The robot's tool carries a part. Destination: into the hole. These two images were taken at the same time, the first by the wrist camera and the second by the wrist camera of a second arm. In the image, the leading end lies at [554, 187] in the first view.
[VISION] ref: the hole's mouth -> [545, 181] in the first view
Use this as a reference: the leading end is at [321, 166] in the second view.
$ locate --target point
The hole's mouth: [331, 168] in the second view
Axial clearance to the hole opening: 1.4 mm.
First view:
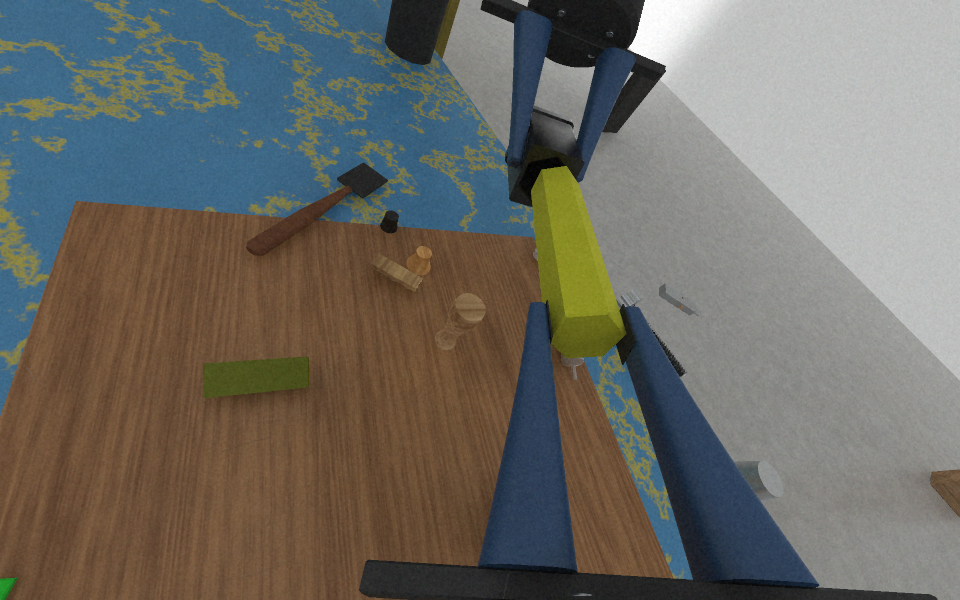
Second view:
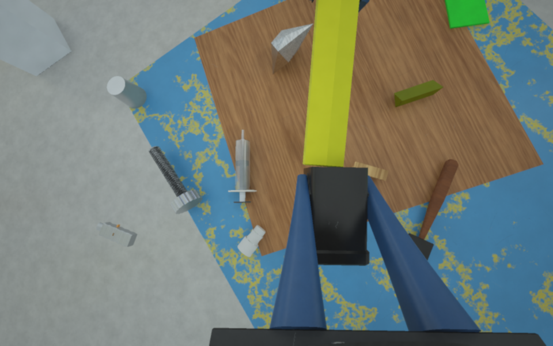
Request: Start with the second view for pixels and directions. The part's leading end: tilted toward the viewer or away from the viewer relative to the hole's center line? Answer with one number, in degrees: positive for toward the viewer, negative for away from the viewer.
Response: -3
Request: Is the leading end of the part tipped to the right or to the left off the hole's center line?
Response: Left
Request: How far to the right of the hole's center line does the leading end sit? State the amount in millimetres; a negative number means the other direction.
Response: -7.0
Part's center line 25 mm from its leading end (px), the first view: [558, 206]
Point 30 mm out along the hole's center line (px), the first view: [550, 208]
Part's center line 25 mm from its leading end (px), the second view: [324, 131]
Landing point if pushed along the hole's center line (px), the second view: [321, 168]
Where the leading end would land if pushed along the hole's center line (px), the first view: [554, 185]
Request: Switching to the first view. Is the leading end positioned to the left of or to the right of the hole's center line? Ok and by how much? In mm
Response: 5.1 mm right
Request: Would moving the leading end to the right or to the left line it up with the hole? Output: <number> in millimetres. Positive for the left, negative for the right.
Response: 5.1
